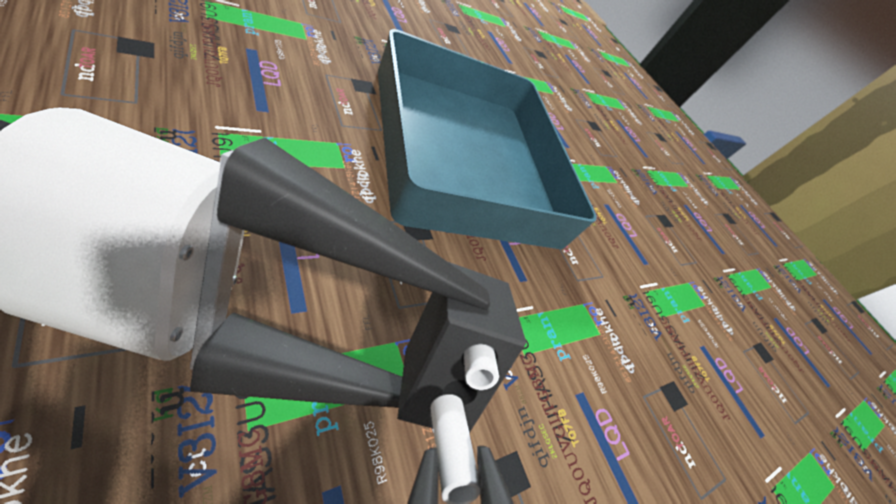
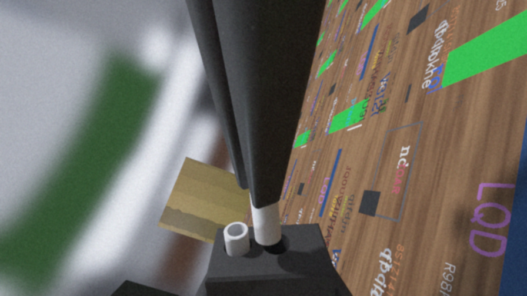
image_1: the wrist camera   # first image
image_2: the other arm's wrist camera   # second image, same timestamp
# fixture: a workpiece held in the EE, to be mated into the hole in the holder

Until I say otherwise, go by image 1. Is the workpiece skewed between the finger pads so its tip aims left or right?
left
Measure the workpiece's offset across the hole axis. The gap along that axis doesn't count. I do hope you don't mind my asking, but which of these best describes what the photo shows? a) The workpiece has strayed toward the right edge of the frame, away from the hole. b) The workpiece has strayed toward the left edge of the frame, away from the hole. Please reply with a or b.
b
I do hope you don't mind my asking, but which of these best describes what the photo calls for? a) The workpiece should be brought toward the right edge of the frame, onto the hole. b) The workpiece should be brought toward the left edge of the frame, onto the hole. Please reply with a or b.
a
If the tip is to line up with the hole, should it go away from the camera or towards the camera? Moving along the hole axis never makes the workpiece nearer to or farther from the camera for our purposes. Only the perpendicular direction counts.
away
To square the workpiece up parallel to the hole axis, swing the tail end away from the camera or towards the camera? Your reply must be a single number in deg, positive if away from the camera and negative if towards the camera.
-1
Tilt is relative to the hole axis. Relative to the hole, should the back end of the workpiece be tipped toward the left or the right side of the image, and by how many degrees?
Toward the left side, 7 degrees
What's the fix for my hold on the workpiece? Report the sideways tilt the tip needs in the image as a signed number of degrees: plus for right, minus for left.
7°
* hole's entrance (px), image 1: [460, 393]
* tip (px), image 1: [446, 406]
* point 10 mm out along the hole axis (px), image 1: [461, 415]
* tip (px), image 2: [268, 236]
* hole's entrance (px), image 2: [276, 243]
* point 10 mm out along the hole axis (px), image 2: [275, 226]
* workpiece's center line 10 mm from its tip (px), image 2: [266, 215]
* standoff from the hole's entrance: 11.2 mm
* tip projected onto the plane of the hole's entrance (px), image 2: [269, 256]
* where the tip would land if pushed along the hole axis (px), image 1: [446, 381]
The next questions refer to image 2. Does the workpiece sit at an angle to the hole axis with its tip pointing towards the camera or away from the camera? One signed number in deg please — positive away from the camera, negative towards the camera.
-7
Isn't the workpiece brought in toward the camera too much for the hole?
Yes
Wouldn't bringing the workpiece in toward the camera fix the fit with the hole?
No
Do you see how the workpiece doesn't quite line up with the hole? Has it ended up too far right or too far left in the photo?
It's ended up too far left.
